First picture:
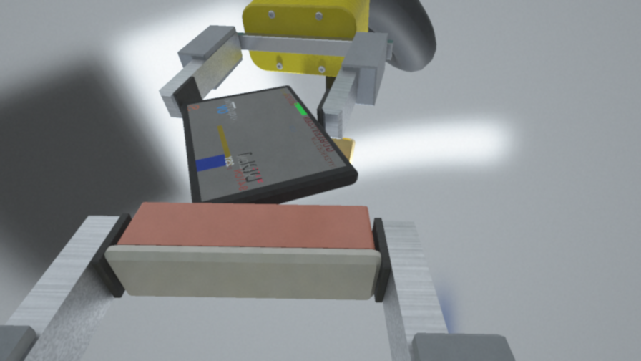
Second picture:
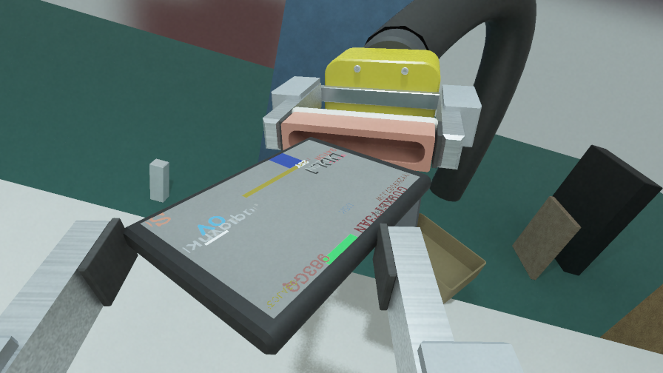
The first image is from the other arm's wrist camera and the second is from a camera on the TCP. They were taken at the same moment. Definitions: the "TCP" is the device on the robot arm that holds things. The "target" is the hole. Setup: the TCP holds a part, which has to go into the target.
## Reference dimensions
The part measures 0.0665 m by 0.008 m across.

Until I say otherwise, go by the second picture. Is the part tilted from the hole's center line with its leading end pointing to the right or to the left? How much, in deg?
Right, 20°

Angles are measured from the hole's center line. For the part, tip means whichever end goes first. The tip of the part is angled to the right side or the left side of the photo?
It is angled to the right side.

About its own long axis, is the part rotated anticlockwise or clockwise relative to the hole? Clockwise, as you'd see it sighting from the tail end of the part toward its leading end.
Clockwise

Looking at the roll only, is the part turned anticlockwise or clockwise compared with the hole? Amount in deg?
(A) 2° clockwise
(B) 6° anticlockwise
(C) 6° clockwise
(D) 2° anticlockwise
A

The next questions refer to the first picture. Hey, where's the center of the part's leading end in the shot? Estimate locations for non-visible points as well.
[282, 198]

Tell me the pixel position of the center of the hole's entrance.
[257, 223]

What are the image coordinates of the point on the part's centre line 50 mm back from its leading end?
[255, 136]

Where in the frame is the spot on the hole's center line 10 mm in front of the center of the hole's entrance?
[261, 204]

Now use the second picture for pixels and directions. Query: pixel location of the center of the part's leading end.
[364, 160]

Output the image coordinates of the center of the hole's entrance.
[353, 146]

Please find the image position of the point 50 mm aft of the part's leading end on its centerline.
[295, 208]

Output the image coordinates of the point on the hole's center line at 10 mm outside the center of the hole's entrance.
[349, 155]

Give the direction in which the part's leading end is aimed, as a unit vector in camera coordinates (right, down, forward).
[0.59, -0.42, 0.69]

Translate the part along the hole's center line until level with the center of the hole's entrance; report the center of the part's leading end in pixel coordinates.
[368, 149]

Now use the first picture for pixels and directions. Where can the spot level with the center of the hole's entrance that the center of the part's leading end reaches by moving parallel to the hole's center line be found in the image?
[279, 222]
